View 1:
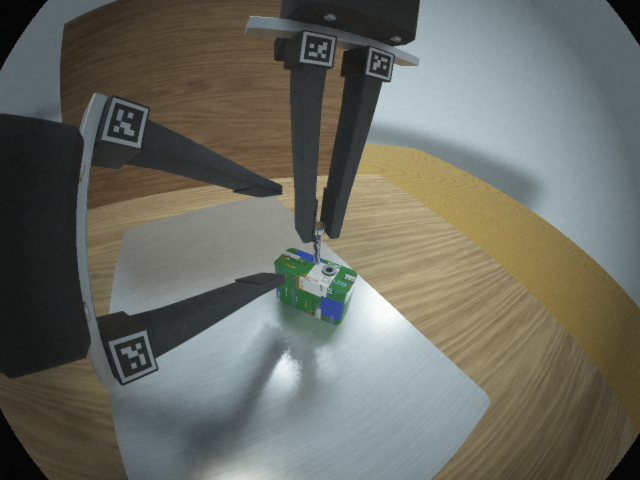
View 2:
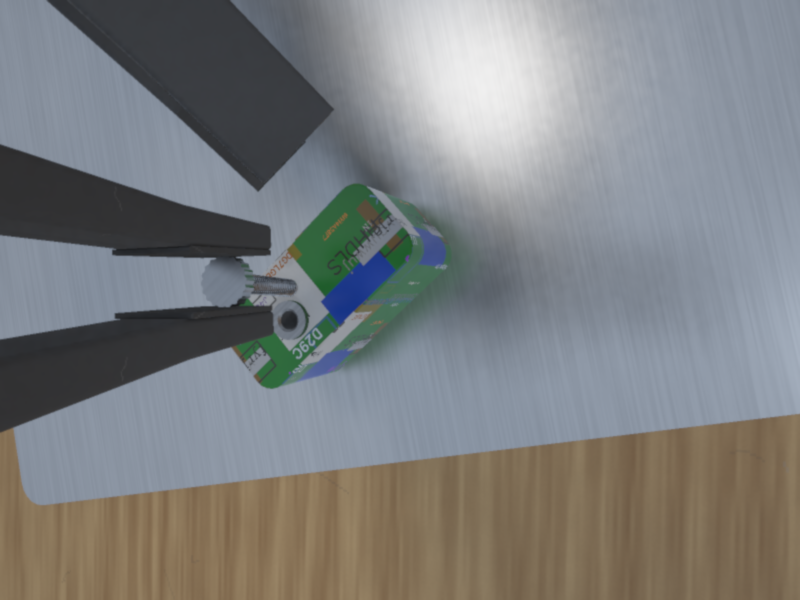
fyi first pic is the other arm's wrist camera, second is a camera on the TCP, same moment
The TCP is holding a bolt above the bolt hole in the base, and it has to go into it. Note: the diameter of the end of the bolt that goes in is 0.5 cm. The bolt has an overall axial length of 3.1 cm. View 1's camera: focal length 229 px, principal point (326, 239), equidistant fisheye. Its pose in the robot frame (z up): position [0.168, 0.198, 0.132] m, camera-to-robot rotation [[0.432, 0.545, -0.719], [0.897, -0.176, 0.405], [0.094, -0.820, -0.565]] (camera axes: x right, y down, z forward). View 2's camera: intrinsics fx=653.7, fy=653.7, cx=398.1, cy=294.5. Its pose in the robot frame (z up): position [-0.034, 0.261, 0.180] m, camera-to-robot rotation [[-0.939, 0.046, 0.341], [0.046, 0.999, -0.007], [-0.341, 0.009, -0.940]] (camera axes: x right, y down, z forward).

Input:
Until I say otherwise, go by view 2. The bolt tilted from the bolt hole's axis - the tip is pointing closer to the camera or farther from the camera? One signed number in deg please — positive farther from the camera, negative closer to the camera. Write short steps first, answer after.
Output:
If it were straight, the bolt would be seen about 29° from end-on
It's seen about 29° from end-on
Its back end leans 29 - 29 = 0°
So: 0

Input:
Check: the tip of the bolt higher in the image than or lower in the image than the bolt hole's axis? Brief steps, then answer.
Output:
Tip at (289, 288), bolt hole at (287, 320)
Gap along the axis ≈ 6.0 mm
Pushed straight in, it lands at (300, 288)
Its miss has a component of 31.7 px up in the image
Scale that way ≈ 3.57 px/mm
Offset = 31.7 / 3.57 = 8.9 mm
So: higher

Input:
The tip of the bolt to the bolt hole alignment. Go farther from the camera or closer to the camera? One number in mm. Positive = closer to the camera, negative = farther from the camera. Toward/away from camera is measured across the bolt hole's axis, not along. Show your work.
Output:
View 2: tip at (289, 288), bolt hole at (287, 320)
View 1: tip at (316, 262), bolt hole at (329, 269)
Let g be the gap along the axis, d the offset away from view 2's camera, and s the offset downward in view 2
s ≈ -8.9 mm
In view 2 it looks -1.3 mm out along the axis: 0.5 g + 0.87 d + 0.04 s = -1.3
In view 1 it looks 4.0 mm out along the axis: 0.75 g - 0.57 d + 0.35 s = 4.0
Solving: g = 6.0 mm, d = -4.5 mm
So: -4.5

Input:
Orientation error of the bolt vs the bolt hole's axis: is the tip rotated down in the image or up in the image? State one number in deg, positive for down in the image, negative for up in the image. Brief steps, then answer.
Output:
Tip at (289, 288)
30 mm back along its center line: (226, 281)
If it were straight, that would be at (224, 287)
The difference has a component of 5.9 px up in the image
At about 4.4 px/mm, that's 5.9 / 4.4 = 1.3 mm
Its back end leans asin(1.3 / 30) = 2° that way, so its tip points down in the image
So: 2
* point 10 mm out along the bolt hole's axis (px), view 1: (330, 259)
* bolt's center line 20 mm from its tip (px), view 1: (317, 239)
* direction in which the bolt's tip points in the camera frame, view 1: [-0.05, 0.82, 0.57]
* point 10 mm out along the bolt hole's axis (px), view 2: (269, 322)
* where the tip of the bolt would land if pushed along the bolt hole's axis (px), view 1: (316, 268)

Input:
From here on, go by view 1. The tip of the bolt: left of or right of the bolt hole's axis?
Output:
left

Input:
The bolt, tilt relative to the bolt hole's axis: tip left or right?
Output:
right
